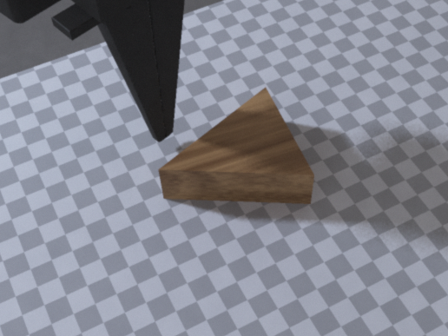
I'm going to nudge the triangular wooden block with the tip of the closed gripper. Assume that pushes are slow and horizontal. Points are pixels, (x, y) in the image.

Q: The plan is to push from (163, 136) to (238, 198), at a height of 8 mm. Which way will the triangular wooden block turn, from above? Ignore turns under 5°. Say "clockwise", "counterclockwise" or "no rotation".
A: counterclockwise
